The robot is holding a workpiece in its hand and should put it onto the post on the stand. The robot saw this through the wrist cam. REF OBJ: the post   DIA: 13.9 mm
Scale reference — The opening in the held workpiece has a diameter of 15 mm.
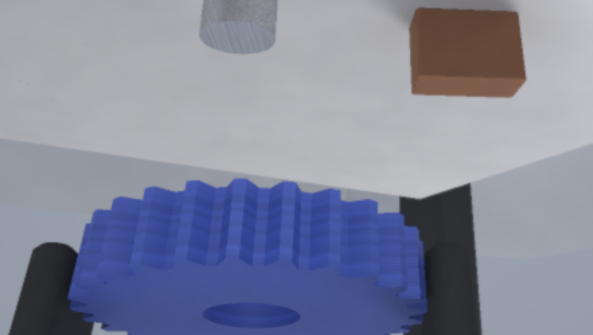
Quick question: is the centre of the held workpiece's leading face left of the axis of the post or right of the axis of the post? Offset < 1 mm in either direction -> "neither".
right
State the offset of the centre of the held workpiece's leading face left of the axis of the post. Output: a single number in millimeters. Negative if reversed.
-6.1
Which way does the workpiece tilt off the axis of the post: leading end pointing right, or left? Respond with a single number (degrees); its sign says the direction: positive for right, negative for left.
1
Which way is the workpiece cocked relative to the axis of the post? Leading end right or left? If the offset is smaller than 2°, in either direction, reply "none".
none
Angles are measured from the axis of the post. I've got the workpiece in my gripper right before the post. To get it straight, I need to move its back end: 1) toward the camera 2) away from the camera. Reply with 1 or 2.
2
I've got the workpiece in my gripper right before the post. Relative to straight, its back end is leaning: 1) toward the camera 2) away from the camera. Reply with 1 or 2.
1
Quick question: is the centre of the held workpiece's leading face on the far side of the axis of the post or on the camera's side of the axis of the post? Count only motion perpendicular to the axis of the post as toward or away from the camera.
far side
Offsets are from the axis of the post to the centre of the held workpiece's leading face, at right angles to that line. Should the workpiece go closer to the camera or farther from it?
Closer
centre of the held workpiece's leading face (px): (257, 248)
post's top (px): (237, 38)
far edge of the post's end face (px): (237, 54)
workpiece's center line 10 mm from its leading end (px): (252, 312)
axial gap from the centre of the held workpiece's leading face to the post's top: 36.5 mm
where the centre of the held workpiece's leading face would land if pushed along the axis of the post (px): (270, 46)
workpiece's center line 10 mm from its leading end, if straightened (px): (253, 314)
